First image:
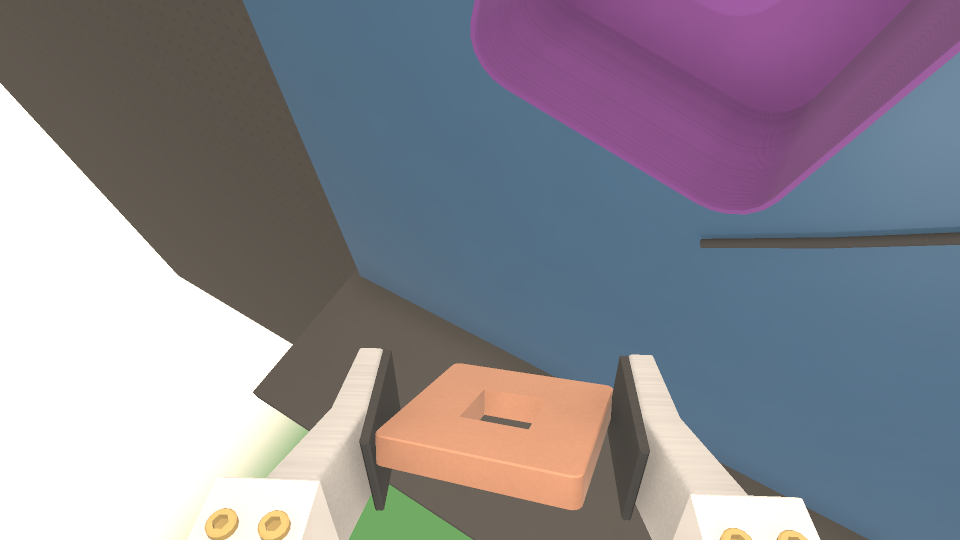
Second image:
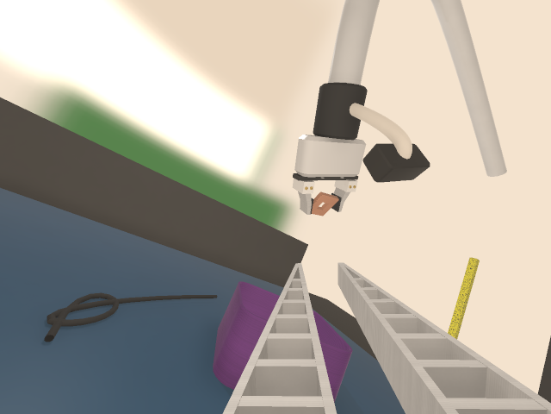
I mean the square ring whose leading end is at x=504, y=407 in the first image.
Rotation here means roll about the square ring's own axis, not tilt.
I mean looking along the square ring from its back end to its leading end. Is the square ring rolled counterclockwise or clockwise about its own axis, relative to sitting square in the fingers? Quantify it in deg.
Counterclockwise, 18°
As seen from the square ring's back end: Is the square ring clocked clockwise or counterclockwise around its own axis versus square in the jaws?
Counterclockwise
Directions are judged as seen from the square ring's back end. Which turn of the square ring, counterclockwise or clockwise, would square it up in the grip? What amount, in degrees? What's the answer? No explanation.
Clockwise, 18°
